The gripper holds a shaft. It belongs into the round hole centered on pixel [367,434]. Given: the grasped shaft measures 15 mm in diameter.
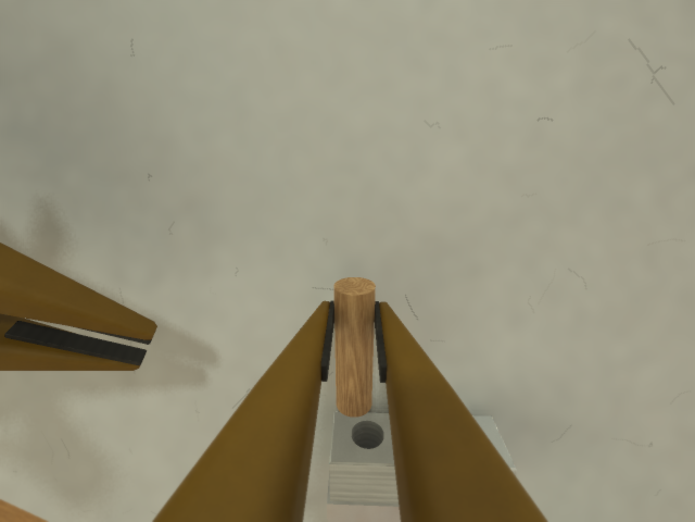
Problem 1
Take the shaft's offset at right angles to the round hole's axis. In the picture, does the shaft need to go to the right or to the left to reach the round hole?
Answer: It needs to go to the right.
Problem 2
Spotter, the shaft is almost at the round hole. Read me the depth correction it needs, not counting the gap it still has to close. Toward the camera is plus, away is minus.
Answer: -7 mm
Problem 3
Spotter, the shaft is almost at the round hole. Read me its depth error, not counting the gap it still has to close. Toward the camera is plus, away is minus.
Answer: +7 mm
